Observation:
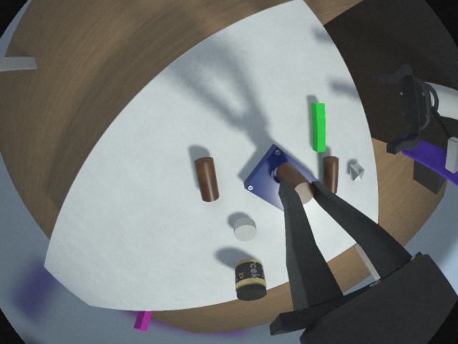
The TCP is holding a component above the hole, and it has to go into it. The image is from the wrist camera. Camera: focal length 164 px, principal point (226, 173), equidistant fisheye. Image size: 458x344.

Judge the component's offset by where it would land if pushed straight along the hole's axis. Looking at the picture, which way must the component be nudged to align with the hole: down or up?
Down
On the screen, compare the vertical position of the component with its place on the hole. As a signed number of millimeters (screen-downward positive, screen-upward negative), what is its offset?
-6 mm
